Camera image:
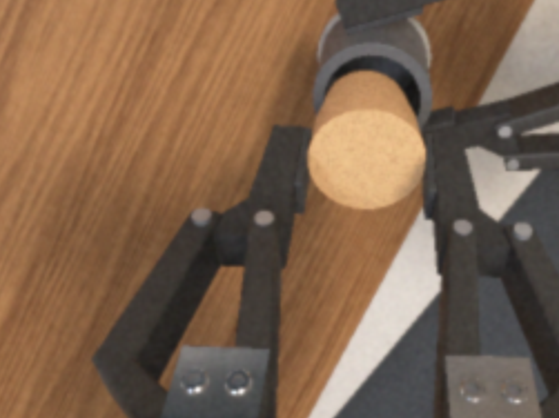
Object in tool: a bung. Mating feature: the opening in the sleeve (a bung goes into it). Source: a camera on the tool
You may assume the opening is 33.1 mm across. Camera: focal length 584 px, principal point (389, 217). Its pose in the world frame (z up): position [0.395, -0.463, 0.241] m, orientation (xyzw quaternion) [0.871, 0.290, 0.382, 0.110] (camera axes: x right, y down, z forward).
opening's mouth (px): (372, 101)
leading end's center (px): (365, 108)
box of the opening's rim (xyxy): [323, 55, 421, 143]
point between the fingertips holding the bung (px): (367, 145)
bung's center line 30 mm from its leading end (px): (367, 156)
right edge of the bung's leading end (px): (405, 110)
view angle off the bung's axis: 28°
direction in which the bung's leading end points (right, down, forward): [-0.05, -0.62, 0.78]
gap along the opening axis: 2.4 mm
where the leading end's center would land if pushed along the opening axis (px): (365, 105)

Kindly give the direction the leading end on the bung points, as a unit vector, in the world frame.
[0.28, 0.50, -0.82]
